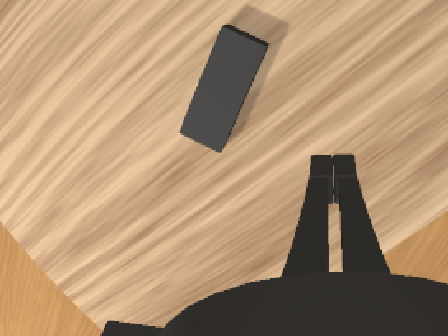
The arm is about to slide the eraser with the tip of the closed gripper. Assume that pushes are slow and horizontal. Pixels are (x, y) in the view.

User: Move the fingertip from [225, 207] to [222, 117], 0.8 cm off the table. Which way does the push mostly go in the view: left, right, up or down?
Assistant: up

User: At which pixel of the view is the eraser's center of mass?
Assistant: [223, 88]

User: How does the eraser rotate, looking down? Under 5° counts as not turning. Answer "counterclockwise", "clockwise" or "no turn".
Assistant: no turn
